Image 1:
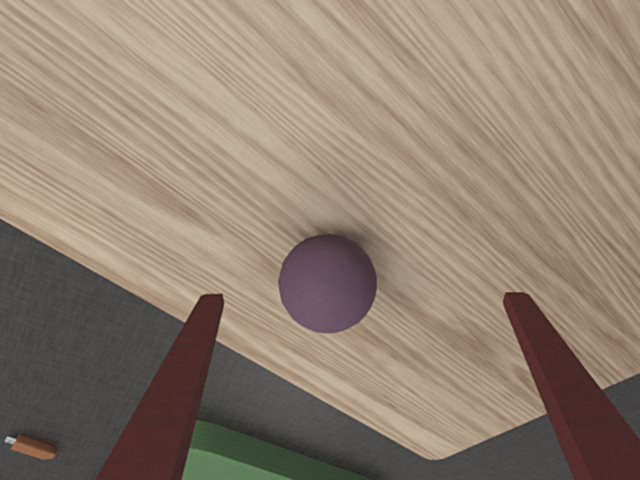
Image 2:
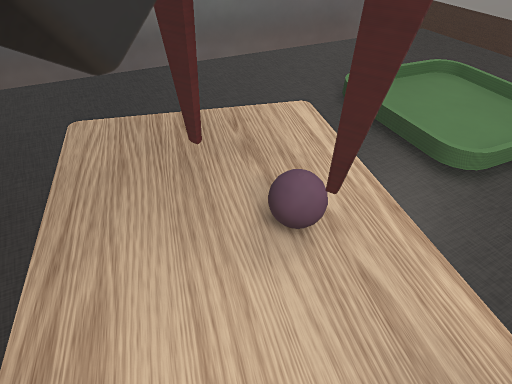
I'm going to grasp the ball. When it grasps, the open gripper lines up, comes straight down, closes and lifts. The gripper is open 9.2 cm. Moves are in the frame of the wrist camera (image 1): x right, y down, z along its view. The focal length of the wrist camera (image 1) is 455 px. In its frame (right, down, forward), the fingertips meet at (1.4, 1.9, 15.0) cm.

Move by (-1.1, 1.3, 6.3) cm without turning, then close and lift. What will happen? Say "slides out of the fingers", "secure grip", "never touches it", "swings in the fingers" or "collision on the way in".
slides out of the fingers

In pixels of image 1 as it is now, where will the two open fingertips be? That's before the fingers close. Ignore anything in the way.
(228, 308) and (424, 307)

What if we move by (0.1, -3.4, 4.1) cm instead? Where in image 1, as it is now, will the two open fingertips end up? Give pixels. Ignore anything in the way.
(246, 205) and (465, 203)

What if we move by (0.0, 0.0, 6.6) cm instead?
(252, 280) and (447, 279)

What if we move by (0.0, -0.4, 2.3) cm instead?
(236, 278) and (479, 277)

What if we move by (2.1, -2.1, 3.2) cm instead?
(292, 235) and (524, 234)

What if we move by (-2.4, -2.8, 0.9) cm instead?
(161, 215) and (424, 213)

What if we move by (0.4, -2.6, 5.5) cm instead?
(258, 225) and (463, 224)

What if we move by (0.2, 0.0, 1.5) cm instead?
(236, 293) and (491, 292)
